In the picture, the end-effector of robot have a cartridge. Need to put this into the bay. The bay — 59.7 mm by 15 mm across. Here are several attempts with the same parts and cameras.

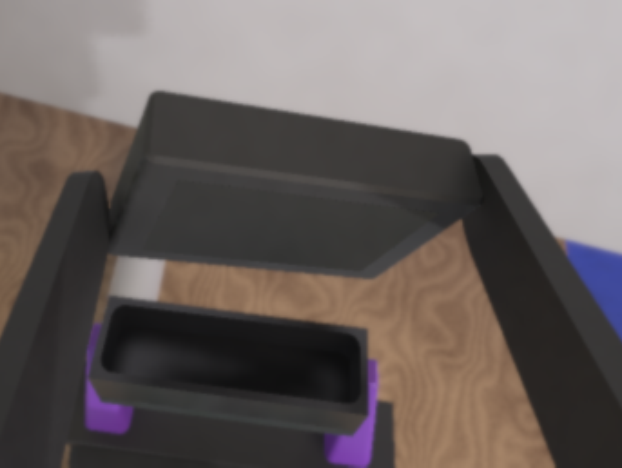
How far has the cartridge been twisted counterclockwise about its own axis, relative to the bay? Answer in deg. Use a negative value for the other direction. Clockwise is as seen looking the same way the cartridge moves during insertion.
8

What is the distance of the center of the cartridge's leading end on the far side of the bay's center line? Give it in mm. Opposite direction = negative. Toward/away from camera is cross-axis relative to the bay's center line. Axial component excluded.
12.2

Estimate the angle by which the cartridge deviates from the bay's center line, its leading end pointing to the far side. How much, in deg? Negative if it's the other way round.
2
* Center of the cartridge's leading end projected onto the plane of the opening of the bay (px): (242, 299)
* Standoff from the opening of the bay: 34.3 mm

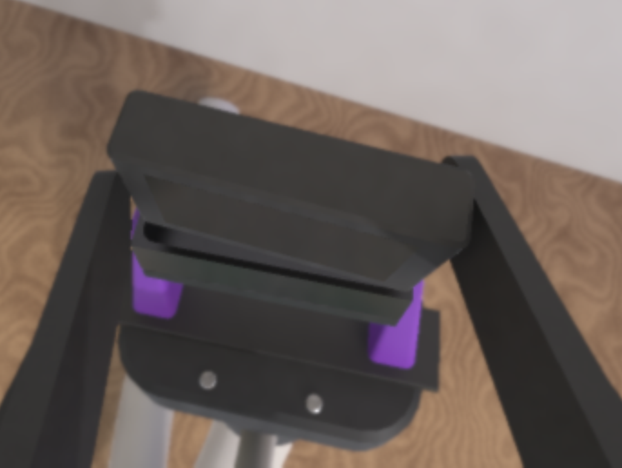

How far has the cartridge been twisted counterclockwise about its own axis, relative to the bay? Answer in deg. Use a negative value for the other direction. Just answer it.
-4

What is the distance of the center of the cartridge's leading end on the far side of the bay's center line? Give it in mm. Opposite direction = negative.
-3.4

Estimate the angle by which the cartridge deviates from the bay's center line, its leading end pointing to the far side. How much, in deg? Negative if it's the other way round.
7
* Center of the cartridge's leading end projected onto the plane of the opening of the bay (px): (277, 246)
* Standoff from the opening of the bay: 12.4 mm

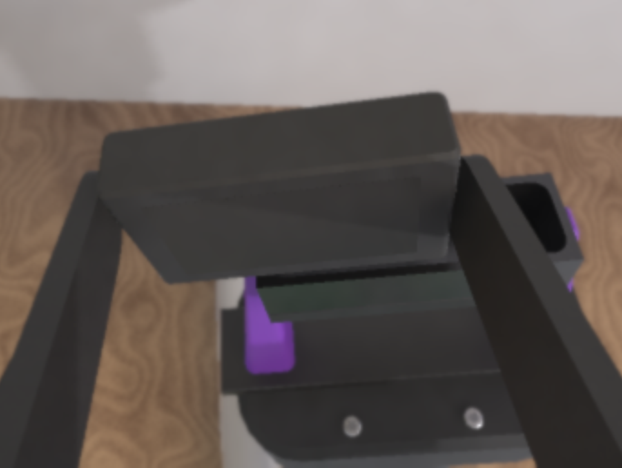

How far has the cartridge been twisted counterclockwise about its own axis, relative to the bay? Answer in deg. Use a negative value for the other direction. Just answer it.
0

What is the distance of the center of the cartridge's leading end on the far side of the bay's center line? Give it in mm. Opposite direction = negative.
-2.4

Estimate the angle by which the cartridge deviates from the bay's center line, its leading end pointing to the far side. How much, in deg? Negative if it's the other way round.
0
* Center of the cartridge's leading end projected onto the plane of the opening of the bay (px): (300, 244)
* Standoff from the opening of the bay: 0.8 mm

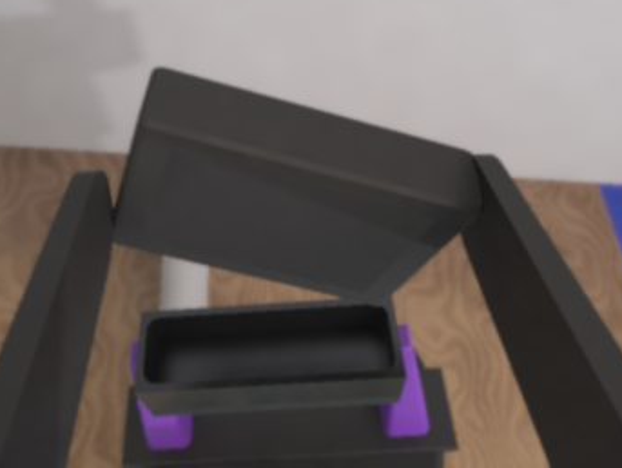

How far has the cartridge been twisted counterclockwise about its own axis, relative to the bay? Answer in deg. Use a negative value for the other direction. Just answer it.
-8

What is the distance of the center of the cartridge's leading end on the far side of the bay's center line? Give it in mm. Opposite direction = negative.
6.3
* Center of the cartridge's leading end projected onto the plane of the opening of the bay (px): (265, 315)
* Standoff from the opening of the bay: 38.4 mm

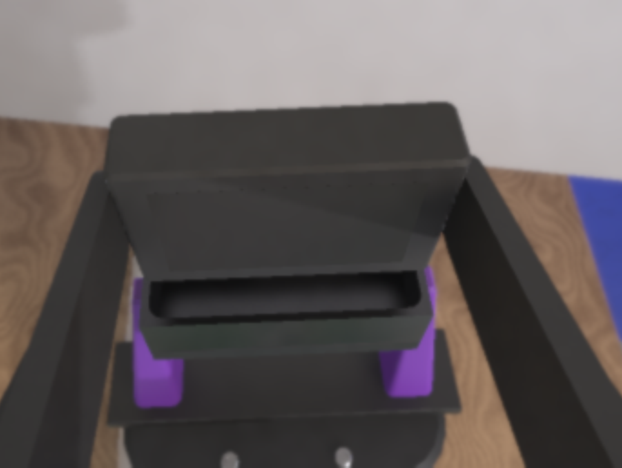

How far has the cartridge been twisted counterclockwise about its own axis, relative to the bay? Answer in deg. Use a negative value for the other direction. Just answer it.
0

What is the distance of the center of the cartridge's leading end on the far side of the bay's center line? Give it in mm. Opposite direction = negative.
0.0

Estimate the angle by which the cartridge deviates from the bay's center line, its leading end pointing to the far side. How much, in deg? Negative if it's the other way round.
0
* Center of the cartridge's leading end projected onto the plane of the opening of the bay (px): (283, 278)
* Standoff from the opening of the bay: 16.1 mm
